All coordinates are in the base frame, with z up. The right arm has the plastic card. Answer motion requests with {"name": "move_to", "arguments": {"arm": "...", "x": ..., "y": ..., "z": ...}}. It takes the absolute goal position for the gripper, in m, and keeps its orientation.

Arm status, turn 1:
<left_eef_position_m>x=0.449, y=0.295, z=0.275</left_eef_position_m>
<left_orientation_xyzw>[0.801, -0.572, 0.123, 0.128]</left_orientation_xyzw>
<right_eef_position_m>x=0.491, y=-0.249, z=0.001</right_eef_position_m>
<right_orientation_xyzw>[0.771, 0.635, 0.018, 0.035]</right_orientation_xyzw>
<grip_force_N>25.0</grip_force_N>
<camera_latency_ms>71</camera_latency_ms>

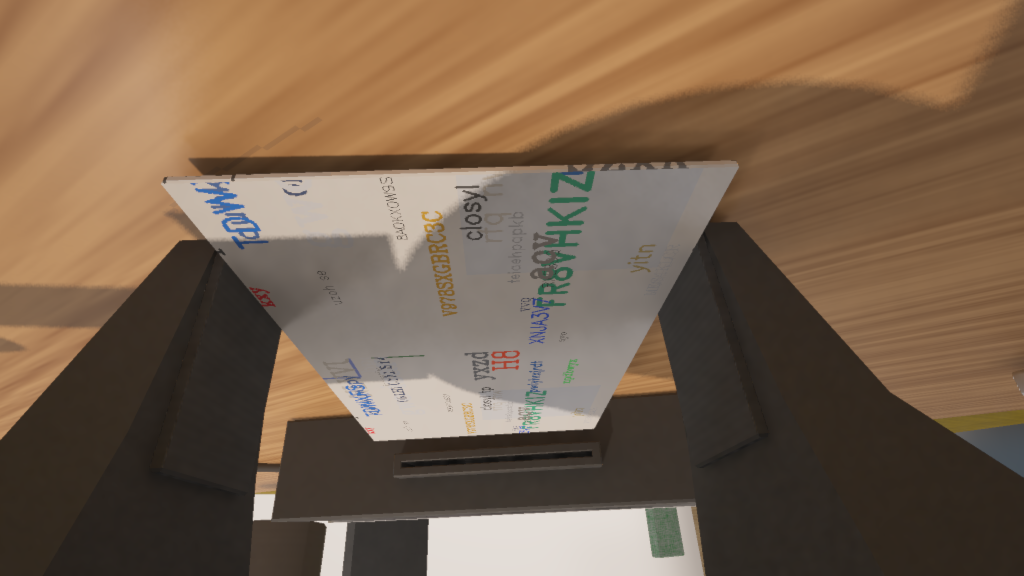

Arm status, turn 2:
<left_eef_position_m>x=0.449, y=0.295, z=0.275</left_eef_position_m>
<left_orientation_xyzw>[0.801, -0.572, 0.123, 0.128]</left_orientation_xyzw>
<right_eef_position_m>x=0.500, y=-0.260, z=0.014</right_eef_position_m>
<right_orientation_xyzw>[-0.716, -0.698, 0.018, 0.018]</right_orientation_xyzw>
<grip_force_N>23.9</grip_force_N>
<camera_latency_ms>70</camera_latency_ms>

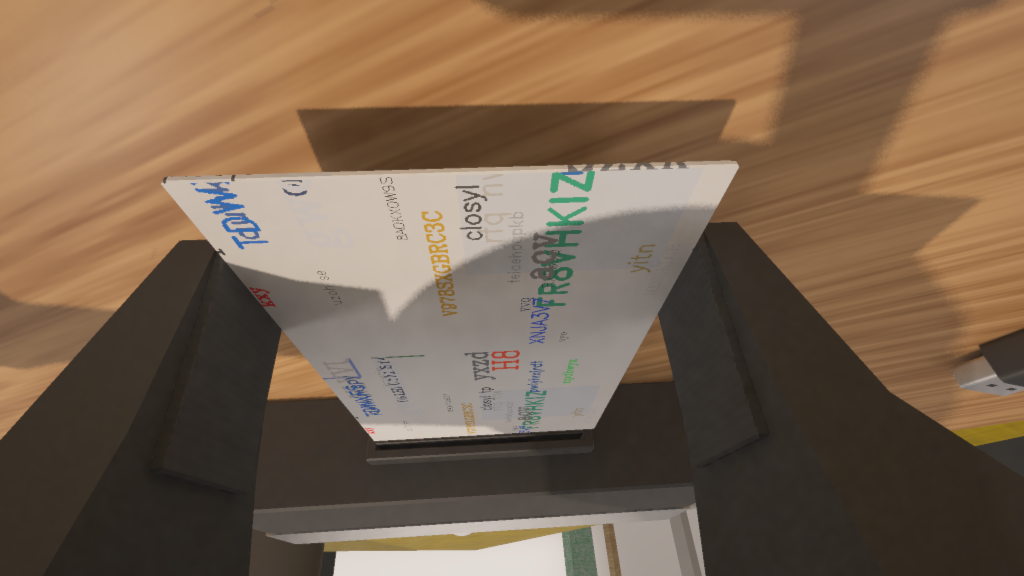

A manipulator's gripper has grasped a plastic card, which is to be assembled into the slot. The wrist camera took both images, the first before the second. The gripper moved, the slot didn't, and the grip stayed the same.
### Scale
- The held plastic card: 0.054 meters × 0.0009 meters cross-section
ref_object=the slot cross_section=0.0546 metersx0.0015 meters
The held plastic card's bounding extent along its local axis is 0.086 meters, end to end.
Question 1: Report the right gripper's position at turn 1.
x=0.491, y=-0.249, z=0.001
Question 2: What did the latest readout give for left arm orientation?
[0.801, -0.572, 0.123, 0.128]
